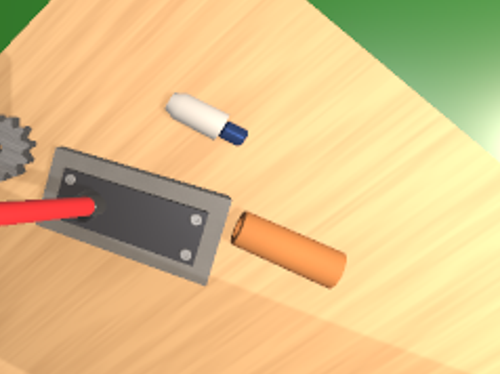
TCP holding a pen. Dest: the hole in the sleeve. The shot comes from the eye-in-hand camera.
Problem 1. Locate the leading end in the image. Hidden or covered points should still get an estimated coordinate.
[99, 205]
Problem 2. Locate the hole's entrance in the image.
[80, 211]
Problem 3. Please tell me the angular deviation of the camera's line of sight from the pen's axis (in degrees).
26.8
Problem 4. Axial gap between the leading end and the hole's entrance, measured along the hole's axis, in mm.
Hard to tell from this far: probably 0 to 23 mm. A closer look would help.
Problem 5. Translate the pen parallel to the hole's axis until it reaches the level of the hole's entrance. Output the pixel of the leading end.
[99, 204]
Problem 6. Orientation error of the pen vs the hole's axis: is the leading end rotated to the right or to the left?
Right
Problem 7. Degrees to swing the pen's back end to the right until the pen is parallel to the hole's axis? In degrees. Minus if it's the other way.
+17.6
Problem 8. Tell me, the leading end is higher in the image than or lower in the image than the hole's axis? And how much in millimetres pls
5 mm higher
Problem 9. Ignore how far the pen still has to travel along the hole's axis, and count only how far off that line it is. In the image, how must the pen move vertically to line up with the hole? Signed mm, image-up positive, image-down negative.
-5 mm
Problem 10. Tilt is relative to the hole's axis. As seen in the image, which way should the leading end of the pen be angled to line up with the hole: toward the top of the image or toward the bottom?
top
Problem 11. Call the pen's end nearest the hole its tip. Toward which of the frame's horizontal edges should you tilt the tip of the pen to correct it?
Toward the top edge
